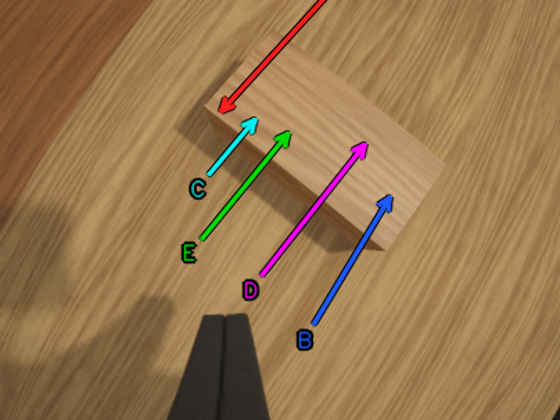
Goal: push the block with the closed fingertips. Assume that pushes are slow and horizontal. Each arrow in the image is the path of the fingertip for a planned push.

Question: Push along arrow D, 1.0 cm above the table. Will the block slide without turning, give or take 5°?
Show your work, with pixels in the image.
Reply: The push goes from (262, 274) to (364, 144).
In the image, it goes mostly up.
The center of mass is at (321, 146). Projected to the push's height, it's at (318, 151).
The push's line passes right of the center of mass.
Pushing up, right of the center of mass, turns it counterclockwise.
Answer: No.
